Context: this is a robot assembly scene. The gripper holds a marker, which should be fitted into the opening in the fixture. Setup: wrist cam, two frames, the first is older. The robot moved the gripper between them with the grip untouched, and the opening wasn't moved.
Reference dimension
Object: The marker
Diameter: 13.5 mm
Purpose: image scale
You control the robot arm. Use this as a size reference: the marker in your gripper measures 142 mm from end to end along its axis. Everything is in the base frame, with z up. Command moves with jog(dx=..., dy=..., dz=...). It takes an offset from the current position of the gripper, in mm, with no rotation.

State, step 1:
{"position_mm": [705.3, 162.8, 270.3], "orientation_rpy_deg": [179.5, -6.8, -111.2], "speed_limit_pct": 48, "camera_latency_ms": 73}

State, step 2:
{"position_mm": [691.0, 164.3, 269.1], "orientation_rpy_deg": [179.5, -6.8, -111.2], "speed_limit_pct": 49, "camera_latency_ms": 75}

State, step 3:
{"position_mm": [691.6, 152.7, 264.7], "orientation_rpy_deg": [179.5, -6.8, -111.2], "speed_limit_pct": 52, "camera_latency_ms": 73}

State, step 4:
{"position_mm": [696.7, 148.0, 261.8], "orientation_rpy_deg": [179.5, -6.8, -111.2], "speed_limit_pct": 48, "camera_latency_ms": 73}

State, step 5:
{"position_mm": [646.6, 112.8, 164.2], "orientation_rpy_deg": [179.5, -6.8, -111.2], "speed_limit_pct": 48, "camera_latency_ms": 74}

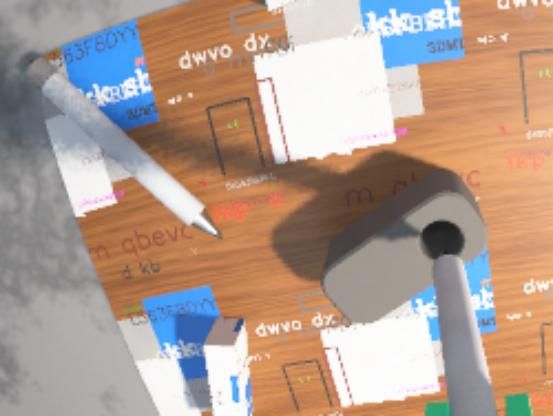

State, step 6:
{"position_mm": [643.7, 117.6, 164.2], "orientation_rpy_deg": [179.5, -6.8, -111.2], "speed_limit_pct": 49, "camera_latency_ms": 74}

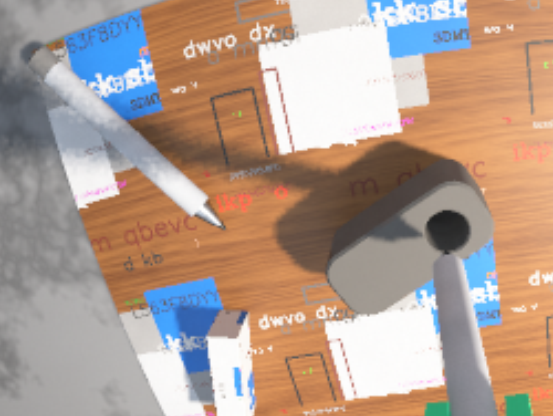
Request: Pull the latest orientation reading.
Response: [179.5, -6.8, -111.2]
